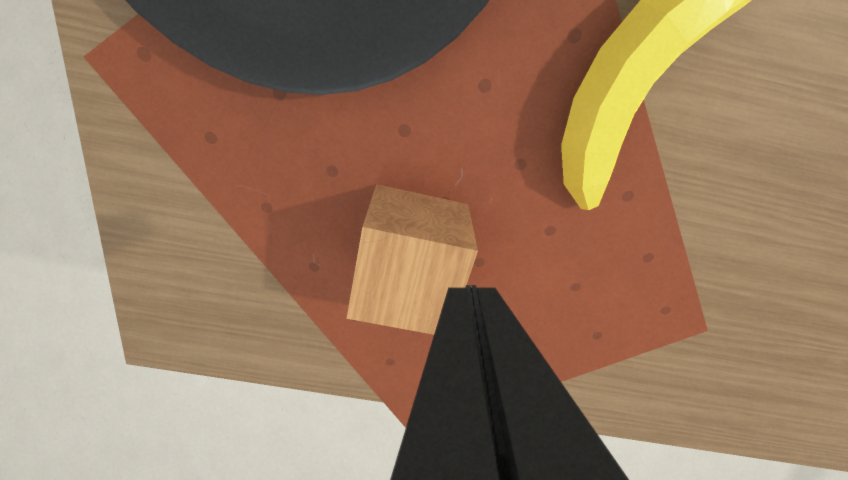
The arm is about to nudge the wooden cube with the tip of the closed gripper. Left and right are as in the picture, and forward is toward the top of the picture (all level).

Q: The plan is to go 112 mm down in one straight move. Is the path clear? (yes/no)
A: yes
